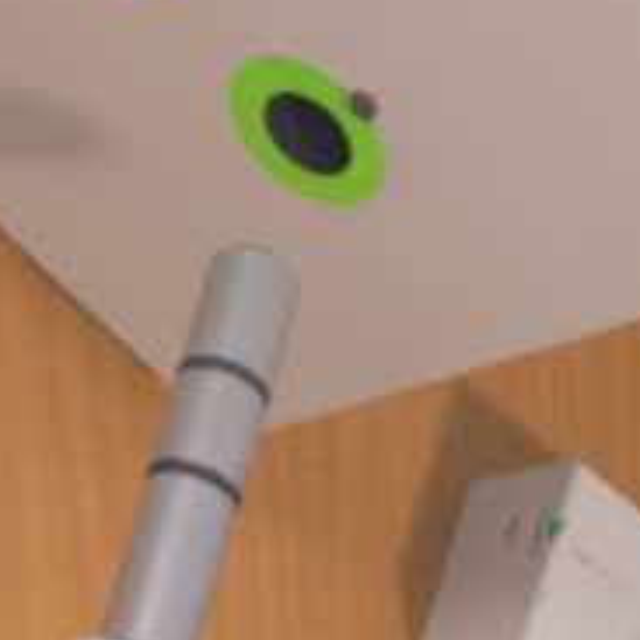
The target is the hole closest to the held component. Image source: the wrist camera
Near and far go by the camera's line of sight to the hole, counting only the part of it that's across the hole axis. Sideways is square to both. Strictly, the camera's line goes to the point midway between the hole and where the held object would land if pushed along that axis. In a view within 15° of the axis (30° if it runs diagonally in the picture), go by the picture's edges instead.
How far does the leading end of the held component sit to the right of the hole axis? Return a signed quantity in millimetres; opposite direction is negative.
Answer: 1
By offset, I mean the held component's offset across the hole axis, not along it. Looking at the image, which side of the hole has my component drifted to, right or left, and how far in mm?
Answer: Right, 1 mm
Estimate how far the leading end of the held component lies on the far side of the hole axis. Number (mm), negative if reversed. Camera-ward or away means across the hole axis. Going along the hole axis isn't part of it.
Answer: 0
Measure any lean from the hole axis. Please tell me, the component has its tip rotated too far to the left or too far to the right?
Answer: Too far to the left.
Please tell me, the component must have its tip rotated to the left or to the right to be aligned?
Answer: To the right.
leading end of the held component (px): (258,267)
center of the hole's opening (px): (307,134)
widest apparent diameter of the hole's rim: 106 px
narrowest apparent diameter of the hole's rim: 64 px
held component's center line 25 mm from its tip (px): (160,604)
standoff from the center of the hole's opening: 10 mm
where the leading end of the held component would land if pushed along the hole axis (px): (321,149)
